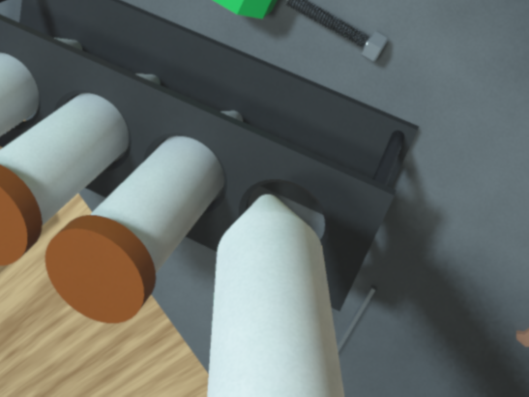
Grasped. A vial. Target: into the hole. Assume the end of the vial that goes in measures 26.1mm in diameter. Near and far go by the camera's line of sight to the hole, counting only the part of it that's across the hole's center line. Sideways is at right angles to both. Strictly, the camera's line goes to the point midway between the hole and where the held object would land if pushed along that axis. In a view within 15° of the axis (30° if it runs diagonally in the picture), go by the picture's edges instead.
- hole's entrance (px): [283, 221]
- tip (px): [267, 204]
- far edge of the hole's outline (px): [266, 248]
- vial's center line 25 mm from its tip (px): [270, 260]
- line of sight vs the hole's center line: 38 degrees
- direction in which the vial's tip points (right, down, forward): [0.00, -0.43, 0.90]
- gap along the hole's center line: 34.2 mm
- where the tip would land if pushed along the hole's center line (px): [303, 149]
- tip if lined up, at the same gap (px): [247, 282]
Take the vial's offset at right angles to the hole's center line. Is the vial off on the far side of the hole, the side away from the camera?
No
